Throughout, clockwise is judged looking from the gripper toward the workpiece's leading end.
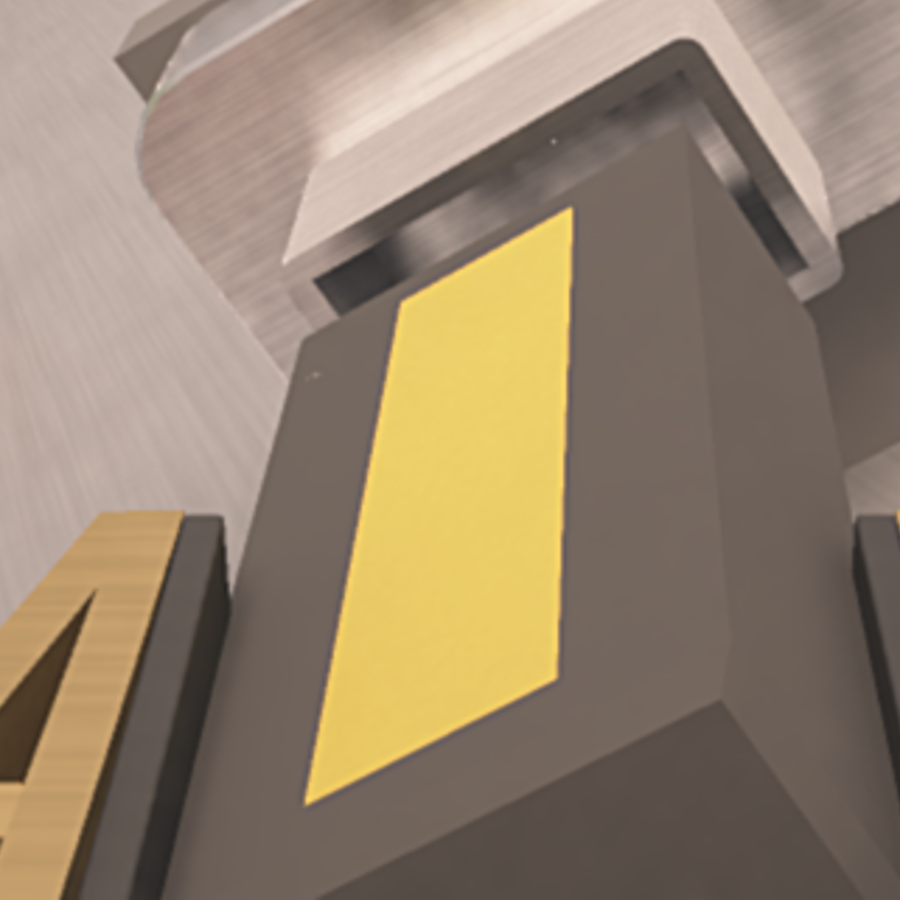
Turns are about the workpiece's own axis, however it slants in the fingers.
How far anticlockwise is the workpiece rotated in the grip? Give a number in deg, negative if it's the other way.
31.9
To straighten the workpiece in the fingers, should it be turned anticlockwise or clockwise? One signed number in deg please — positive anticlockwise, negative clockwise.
-31.9
